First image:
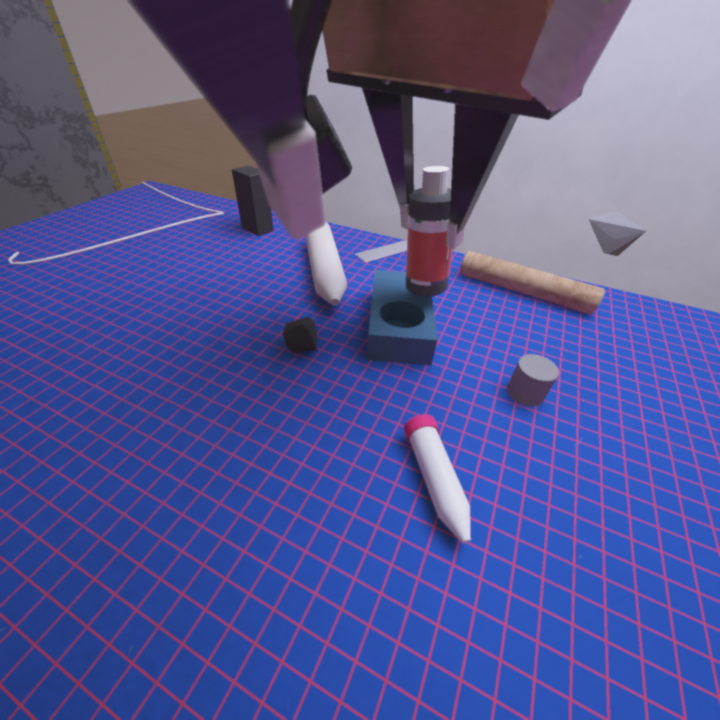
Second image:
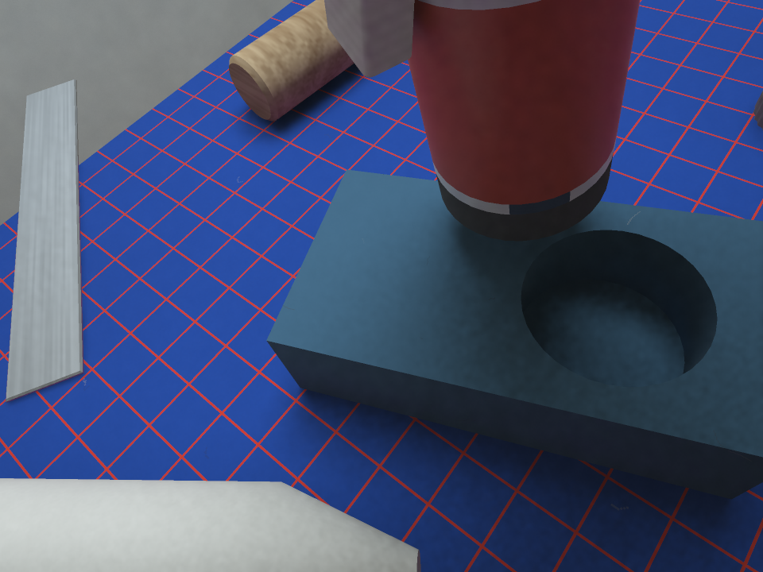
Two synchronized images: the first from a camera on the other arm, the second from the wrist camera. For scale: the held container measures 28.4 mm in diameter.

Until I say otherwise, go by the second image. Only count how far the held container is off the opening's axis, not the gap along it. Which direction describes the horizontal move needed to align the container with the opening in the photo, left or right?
Right

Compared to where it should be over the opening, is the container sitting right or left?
left

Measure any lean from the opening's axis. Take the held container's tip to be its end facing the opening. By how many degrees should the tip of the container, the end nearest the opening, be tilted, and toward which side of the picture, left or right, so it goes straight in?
4.1° to the left

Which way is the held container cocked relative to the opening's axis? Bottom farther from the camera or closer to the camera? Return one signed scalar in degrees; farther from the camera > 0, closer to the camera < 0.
5.3

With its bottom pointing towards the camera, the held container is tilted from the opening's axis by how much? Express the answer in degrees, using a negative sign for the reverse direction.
-5.3

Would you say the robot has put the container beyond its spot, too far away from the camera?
Yes

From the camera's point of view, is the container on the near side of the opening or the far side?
The far side.
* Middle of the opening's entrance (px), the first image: (402, 313)
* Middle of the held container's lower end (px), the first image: (426, 288)
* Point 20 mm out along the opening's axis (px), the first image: (406, 288)
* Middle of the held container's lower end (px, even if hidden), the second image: (521, 179)
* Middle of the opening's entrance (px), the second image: (614, 301)
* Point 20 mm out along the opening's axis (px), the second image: (645, 224)
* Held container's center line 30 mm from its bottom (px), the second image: (514, 29)
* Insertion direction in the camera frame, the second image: [0.15, 0.54, 0.83]
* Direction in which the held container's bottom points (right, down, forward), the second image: [0.25, 0.48, 0.84]
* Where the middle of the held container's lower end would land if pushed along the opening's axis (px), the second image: (517, 215)
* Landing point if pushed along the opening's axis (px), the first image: (423, 300)
